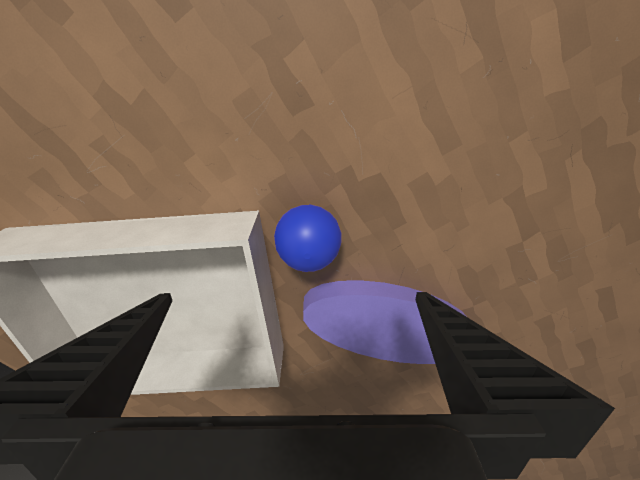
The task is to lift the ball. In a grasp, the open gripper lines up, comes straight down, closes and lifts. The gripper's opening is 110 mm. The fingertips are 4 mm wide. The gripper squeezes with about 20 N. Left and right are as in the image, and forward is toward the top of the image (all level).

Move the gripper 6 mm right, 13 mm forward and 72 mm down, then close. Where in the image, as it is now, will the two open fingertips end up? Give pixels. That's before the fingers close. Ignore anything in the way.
(222, 205) and (397, 204)

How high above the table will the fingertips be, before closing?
17 mm

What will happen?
A finger catches its edge, and pushes it aside.
